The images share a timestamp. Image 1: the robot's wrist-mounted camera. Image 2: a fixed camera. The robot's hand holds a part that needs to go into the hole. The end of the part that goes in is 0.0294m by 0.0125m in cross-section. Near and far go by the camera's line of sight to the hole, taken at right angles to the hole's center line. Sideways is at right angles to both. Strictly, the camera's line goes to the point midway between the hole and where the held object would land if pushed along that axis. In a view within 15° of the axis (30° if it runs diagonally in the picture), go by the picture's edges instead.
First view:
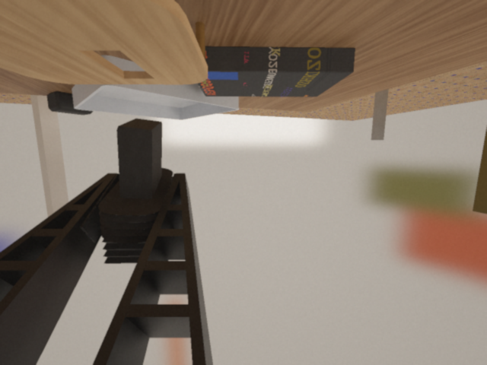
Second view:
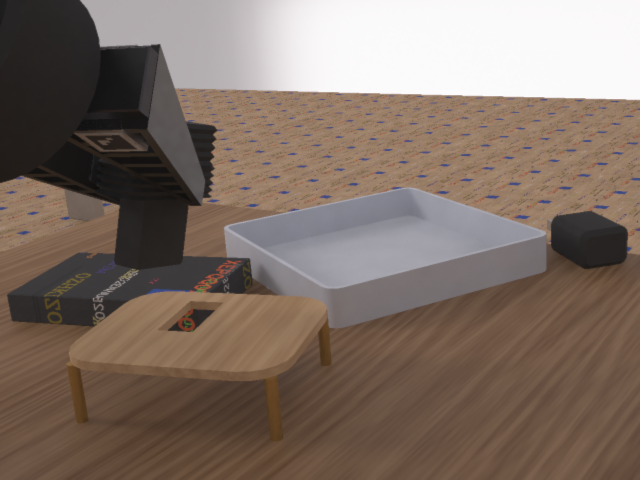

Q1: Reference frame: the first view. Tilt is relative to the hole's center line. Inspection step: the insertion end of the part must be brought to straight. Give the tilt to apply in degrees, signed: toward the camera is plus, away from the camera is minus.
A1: -15°
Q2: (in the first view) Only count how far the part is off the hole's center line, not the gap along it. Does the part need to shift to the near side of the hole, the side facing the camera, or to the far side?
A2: far
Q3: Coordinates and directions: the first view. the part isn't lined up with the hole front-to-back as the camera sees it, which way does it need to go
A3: back, away from the camera
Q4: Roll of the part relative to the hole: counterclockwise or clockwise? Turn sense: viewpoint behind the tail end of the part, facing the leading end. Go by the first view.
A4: clockwise
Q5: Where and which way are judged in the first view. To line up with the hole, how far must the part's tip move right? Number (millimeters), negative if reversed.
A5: -6.7
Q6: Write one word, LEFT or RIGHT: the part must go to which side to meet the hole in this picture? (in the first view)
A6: LEFT
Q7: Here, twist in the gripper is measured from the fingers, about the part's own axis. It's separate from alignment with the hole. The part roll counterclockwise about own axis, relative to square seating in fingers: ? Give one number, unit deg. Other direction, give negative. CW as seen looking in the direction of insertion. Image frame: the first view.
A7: -12
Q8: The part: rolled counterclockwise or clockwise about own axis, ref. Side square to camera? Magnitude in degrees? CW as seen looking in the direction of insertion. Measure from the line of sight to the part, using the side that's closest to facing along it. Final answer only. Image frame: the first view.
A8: counterclockwise, 11°
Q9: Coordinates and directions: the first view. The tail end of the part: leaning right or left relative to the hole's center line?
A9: left
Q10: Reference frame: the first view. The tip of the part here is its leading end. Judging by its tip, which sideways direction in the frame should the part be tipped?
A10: Left
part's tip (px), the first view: (143, 123)
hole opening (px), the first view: (122, 66)
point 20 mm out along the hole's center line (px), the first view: (125, 111)
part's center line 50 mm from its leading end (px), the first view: (144, 220)
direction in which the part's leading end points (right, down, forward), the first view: [0.15, -0.92, -0.35]
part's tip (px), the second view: (148, 264)
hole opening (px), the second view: (191, 315)
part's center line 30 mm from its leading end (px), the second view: (156, 193)
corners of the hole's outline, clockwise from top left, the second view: (156, 330), (190, 301), (223, 302), (192, 332)
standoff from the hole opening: 26.7 mm
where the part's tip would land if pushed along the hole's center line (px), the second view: (156, 322)
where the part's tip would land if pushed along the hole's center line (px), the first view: (138, 58)
